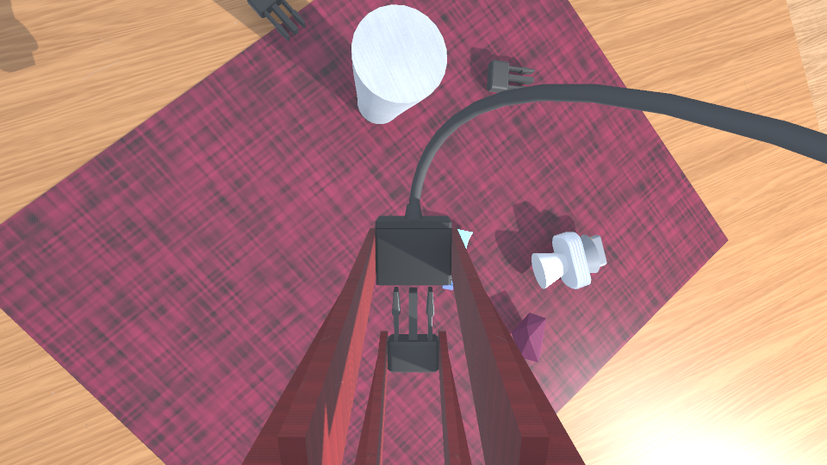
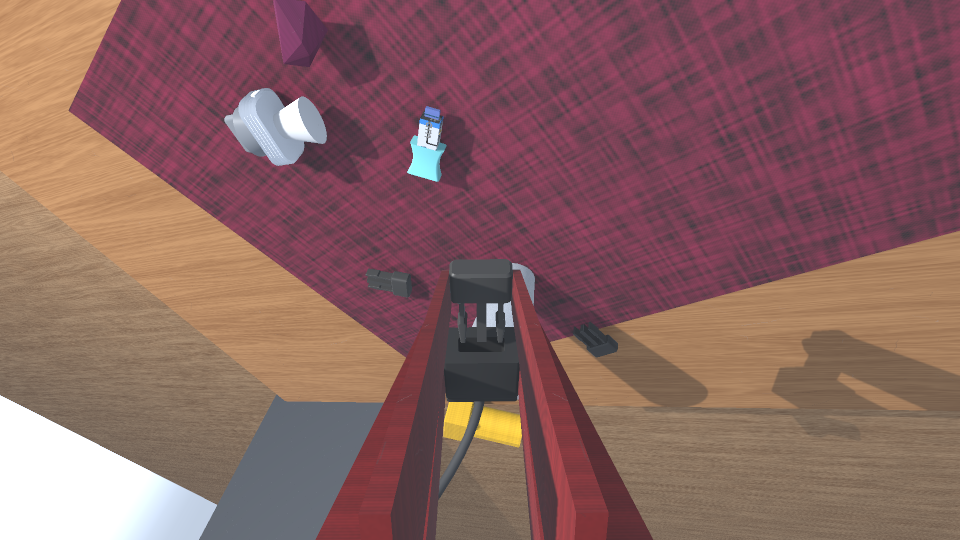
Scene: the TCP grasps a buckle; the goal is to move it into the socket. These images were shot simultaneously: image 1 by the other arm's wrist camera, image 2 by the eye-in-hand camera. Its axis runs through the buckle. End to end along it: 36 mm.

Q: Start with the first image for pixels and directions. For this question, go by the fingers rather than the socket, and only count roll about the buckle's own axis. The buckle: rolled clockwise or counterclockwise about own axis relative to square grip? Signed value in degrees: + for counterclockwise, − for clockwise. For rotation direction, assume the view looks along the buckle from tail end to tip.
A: 0.0
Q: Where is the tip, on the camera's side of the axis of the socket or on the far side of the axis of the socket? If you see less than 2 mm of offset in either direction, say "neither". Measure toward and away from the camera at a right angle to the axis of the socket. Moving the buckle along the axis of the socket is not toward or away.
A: neither
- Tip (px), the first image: [413, 289]
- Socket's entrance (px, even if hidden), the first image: [413, 278]
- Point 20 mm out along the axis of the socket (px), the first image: [413, 323]
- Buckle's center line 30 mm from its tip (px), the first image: [413, 355]
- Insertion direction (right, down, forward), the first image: [0.00, -0.99, -0.17]
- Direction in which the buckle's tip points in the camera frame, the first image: [0.00, -0.99, -0.17]
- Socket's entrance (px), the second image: [481, 344]
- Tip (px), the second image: [481, 336]
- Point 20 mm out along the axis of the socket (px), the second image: [481, 309]
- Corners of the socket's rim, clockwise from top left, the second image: [458, 337], [504, 336], [505, 351], [457, 352]
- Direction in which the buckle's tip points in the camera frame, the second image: [0.01, 0.77, 0.64]
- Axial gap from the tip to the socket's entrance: 5 mm
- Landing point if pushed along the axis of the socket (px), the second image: [481, 344]
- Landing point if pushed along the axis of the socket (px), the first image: [413, 278]
